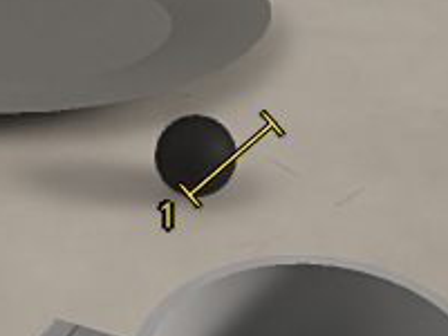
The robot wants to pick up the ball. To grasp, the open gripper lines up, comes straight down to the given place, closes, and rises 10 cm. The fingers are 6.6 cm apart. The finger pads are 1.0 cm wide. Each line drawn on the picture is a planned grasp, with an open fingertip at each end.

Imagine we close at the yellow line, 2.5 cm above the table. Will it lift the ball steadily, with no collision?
No
